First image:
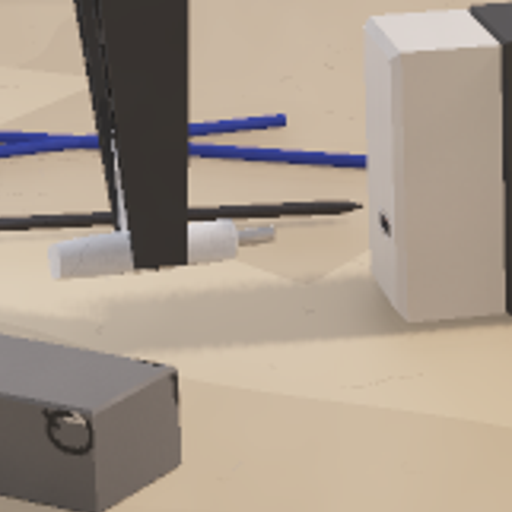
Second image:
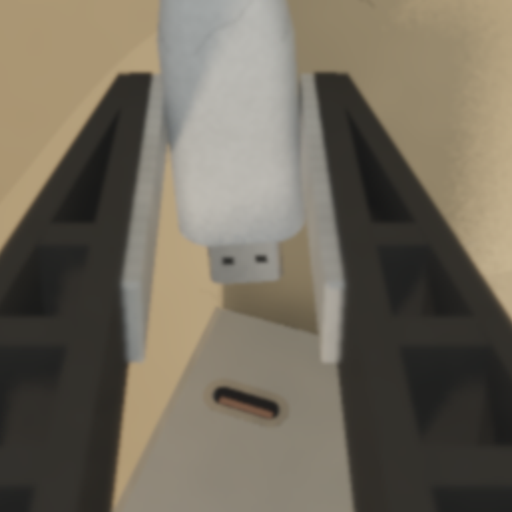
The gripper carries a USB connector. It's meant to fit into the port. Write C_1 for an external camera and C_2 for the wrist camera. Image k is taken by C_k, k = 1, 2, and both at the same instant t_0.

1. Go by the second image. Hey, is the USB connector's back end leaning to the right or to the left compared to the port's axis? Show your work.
Tip at (246, 276)
30 mm back along its center line: (225, 38)
If it were straight, that would be at (248, 42)
The difference has a component of 23.0 px to the left
At about 9.95 px/mm, that's 23.0 / 9.95 = 2.3 mm
Its back end leans asin(2.3 / 30) = 4° that way, so its tip points to the right
Answer: left
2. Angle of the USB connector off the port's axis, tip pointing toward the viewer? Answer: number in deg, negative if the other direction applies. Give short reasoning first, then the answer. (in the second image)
If it were straight, the USB connector would be seen about 47° from end-on
It's seen about 49° from end-on
Its back end leans 49 - 47 = 2° away from the viewer, so its tip points toward the viewer
Answer: 2
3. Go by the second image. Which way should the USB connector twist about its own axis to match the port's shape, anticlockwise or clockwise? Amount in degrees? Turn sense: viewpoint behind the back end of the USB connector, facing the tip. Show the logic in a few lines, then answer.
Across its tip, its midline runs from (210, 278) to (283, 274)
Matched to the port, that would run from (212, 269) to (281, 283)
So it's rolled about 20° anticlockwise
Answer: clockwise, 20°
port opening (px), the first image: (385, 224)
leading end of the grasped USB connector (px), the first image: (270, 234)
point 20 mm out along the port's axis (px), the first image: (267, 235)
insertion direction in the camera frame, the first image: [0.97, -0.07, 0.23]
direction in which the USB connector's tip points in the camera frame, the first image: [0.95, -0.10, 0.30]
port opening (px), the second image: (245, 402)
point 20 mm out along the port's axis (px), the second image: (246, 272)
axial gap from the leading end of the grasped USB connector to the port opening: 19.5 mm
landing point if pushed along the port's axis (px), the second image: (245, 402)
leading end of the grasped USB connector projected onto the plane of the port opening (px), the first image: (385, 224)
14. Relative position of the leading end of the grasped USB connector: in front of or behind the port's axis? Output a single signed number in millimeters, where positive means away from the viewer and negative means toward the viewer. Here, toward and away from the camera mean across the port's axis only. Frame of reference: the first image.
0.0
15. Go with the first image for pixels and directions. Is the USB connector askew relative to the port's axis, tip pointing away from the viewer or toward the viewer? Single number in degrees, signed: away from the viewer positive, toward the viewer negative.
4
